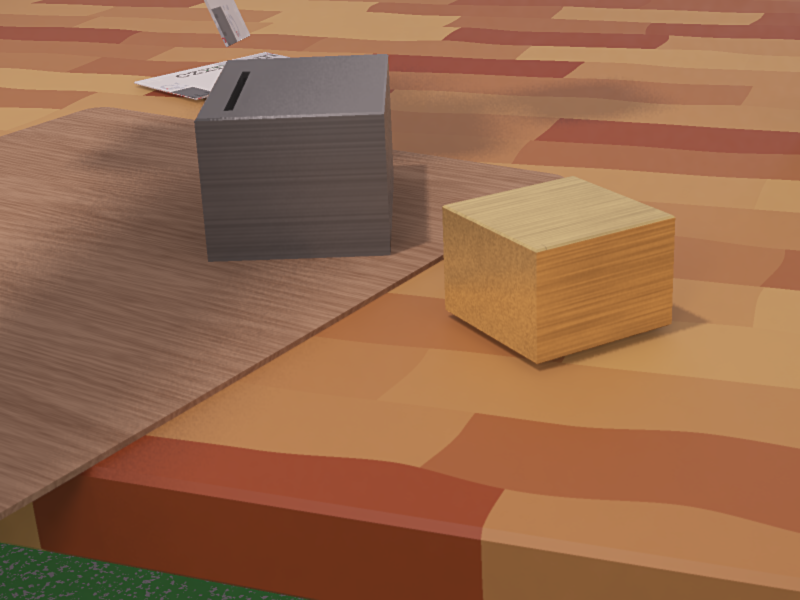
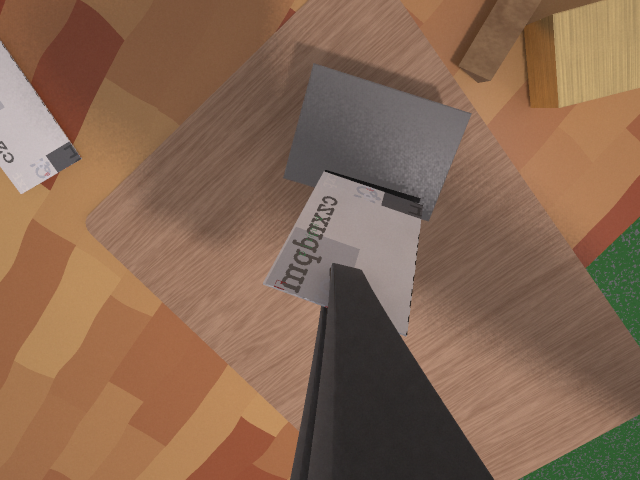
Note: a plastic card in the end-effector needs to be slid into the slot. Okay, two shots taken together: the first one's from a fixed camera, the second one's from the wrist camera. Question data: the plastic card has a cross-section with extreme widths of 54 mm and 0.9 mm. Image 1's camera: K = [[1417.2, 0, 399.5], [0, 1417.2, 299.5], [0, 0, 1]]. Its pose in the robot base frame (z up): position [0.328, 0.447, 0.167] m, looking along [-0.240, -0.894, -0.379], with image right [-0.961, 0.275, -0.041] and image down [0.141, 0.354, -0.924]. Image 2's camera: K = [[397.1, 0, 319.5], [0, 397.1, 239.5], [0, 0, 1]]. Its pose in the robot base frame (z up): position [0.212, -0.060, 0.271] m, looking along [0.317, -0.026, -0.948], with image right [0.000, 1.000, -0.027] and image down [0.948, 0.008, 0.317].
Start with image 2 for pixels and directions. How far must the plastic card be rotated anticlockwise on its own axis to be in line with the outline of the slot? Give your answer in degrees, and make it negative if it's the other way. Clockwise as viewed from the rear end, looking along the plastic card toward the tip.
-1
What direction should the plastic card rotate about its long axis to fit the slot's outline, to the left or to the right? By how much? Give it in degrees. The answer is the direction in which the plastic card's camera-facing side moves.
1° right
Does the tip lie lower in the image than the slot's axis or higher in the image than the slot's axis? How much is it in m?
0.0022 m higher
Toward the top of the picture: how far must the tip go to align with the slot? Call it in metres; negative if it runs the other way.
-0.0022
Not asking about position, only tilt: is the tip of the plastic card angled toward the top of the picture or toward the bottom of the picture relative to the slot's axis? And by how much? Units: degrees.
19° up
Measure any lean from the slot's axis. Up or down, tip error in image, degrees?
Up 19°
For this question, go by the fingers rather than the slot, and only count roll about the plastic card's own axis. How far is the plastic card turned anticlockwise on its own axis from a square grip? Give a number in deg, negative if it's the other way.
0
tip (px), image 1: (239, 41)
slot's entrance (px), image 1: (237, 90)
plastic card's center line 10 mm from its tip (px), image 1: (226, 14)
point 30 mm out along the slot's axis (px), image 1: (230, 3)
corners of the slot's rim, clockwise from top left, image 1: (242, 71), (250, 71), (232, 110), (223, 110)
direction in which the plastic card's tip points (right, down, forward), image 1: [0.41, 0.88, 0.21]
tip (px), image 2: (372, 188)
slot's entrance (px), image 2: (372, 186)
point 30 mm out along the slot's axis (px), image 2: (378, 198)
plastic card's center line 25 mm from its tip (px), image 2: (364, 215)
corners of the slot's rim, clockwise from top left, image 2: (325, 169), (420, 198), (418, 203), (323, 175)
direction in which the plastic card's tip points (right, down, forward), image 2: [0.26, -0.60, 0.76]
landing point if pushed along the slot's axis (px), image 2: (369, 182)
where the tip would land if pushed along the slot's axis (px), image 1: (243, 88)
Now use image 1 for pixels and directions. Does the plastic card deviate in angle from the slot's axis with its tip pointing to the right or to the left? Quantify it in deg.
21° right
